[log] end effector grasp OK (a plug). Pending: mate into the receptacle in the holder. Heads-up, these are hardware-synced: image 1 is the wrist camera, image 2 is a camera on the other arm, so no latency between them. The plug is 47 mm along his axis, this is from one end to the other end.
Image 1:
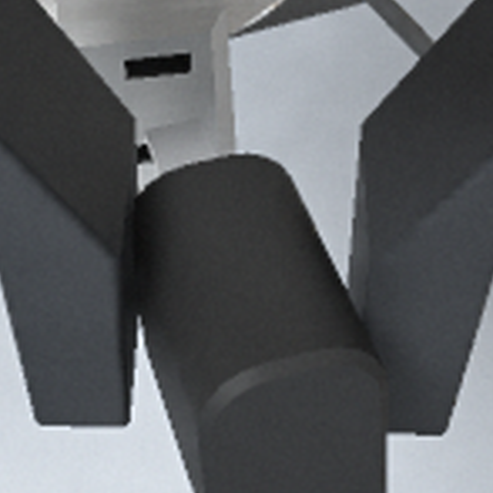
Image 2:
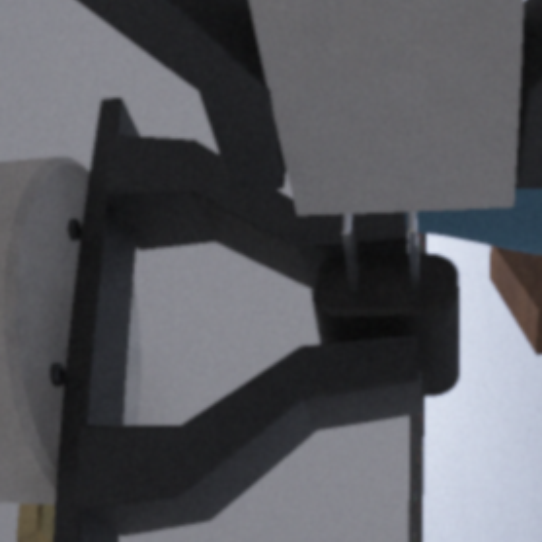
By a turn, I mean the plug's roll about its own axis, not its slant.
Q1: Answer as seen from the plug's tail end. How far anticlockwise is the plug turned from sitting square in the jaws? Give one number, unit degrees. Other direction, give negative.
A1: 5
